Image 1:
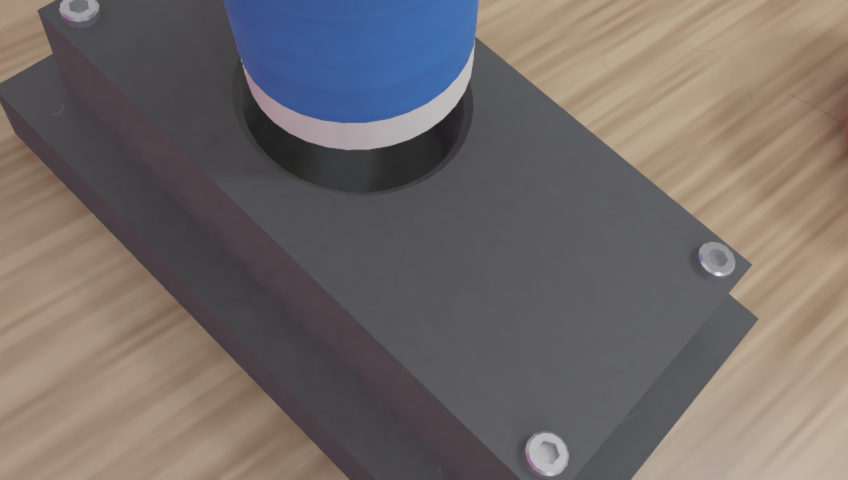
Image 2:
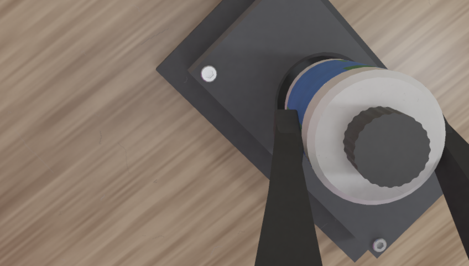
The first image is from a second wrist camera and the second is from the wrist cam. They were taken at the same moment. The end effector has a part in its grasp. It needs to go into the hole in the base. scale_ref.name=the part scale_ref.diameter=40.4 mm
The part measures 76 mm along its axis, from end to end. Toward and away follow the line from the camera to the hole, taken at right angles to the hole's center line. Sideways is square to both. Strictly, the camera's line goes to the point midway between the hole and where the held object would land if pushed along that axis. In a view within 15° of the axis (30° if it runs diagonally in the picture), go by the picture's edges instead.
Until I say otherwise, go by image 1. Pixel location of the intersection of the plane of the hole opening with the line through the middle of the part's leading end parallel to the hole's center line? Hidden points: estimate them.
(356, 91)
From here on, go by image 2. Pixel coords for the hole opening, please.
(324, 104)
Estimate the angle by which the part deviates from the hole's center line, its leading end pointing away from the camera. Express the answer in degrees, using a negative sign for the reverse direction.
+8
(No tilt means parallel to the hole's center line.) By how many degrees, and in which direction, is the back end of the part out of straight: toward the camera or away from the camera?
8°, toward the camera
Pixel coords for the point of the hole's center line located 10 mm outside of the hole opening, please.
(332, 107)
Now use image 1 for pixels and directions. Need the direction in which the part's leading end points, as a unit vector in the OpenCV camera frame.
[0.00, 0.46, 0.89]
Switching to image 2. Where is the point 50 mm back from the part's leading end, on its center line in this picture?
(364, 130)
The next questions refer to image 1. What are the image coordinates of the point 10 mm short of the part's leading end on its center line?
(356, 23)
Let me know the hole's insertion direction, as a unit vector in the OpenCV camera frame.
[-0.15, 0.46, 0.87]
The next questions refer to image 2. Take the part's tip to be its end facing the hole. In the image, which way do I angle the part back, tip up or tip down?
Tip down
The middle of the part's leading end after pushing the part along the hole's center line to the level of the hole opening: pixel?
(324, 103)
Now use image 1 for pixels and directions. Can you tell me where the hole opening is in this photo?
(355, 92)
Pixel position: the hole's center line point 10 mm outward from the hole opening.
(359, 57)
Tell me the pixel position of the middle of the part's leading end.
(360, 61)
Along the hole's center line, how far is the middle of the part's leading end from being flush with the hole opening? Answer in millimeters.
8.7 mm
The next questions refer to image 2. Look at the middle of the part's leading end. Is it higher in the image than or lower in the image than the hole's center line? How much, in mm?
Higher, 0.2 mm
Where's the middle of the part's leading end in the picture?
(331, 106)
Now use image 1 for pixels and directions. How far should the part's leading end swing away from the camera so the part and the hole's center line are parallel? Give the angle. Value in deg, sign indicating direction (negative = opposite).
-1
